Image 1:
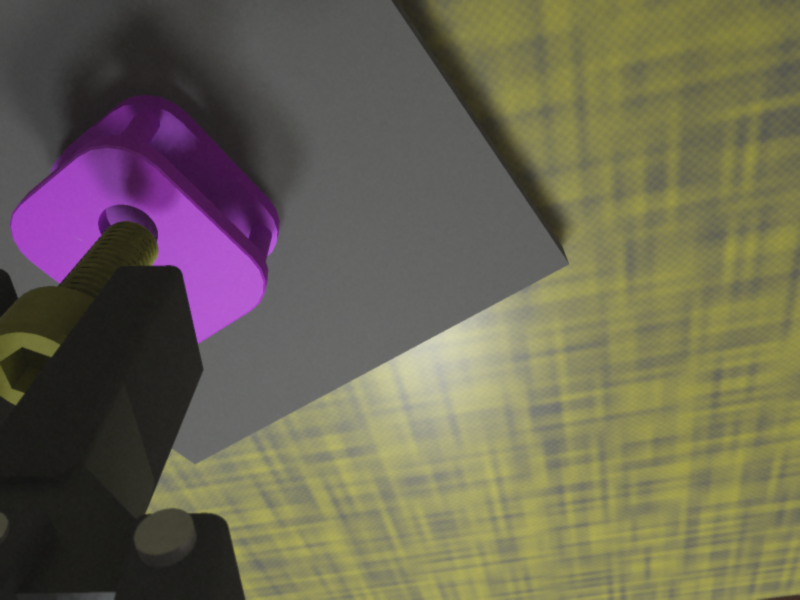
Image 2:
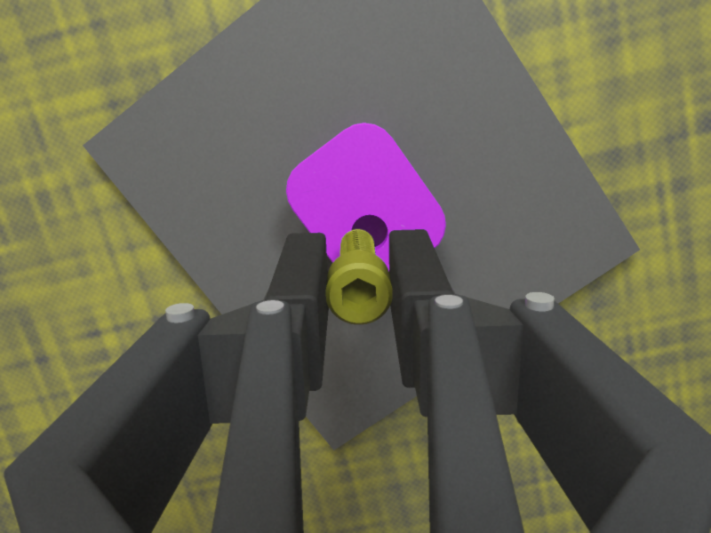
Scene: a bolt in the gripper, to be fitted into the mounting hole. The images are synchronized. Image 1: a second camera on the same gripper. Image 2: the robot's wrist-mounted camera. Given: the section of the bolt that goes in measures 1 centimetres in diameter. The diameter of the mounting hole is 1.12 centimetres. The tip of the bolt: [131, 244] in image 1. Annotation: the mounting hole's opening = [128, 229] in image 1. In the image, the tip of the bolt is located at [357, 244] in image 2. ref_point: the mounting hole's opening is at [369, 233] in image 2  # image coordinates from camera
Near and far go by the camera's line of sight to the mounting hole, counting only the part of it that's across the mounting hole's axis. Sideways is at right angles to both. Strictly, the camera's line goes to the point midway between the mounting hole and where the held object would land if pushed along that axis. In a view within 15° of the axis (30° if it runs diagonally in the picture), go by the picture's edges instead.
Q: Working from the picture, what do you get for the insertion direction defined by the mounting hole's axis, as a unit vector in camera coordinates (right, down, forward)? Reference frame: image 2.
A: [0.01, -0.24, 0.97]
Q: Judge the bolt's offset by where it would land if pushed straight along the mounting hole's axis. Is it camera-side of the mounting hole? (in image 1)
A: Yes.
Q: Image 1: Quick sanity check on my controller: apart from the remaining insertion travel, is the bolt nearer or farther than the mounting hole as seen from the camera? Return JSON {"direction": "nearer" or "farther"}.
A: {"direction": "nearer"}
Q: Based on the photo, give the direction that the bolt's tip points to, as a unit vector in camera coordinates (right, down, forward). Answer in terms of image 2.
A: [-0.01, -0.34, 0.94]
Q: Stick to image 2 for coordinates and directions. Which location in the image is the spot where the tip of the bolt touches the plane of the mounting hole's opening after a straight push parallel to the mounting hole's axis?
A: [357, 239]
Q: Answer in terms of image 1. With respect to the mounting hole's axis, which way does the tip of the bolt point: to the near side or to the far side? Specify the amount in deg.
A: 5° to the far side
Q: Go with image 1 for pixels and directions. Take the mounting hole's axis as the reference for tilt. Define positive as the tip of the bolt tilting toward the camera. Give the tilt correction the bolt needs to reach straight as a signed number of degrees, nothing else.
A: 5
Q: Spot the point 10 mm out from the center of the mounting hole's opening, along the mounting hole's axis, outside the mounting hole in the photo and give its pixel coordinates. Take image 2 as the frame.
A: [370, 239]
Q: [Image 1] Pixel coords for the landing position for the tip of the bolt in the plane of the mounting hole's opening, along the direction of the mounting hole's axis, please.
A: [144, 221]
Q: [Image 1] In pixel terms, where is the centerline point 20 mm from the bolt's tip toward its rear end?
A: [87, 303]
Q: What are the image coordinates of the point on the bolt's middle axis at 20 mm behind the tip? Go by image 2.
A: [358, 269]
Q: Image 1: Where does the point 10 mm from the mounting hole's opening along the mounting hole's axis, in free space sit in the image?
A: [111, 259]
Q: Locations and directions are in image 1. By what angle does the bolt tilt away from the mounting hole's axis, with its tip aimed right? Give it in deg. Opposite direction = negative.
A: 4
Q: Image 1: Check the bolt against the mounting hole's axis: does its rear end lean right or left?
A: Left
